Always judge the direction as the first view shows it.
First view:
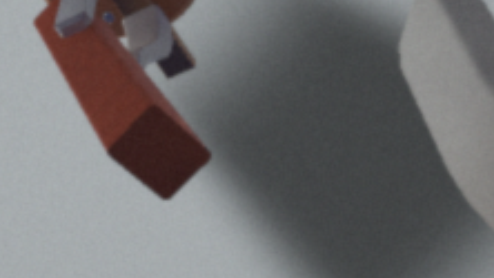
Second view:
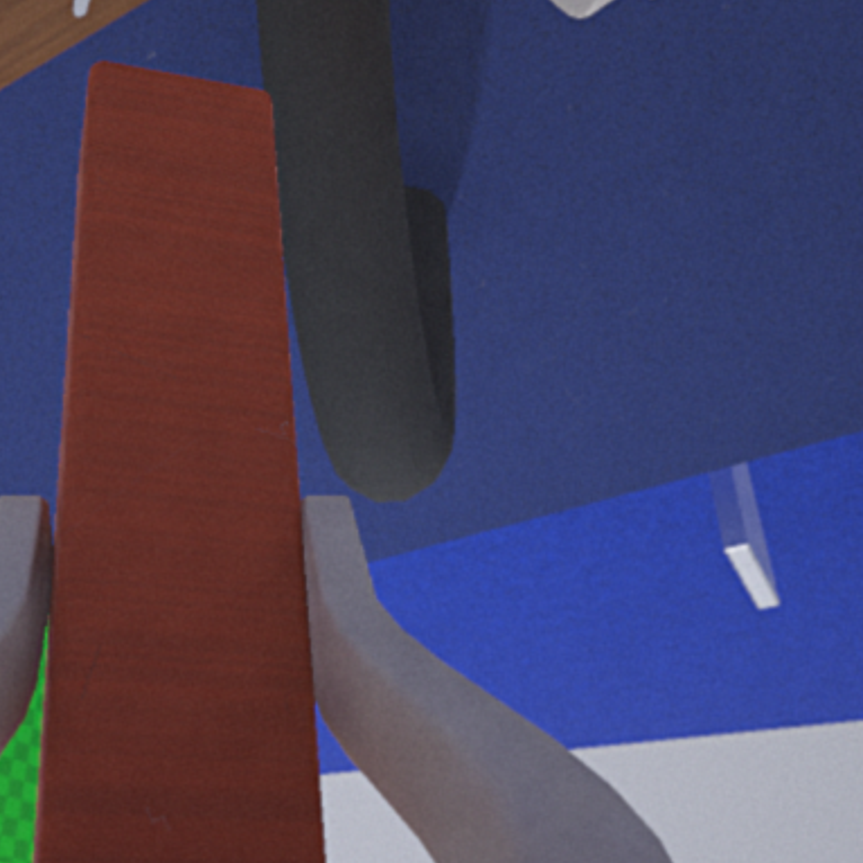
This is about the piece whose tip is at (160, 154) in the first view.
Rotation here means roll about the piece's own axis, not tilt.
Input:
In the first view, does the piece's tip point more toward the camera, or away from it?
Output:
toward

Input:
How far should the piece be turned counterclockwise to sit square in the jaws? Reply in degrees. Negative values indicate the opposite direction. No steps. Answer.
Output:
-11
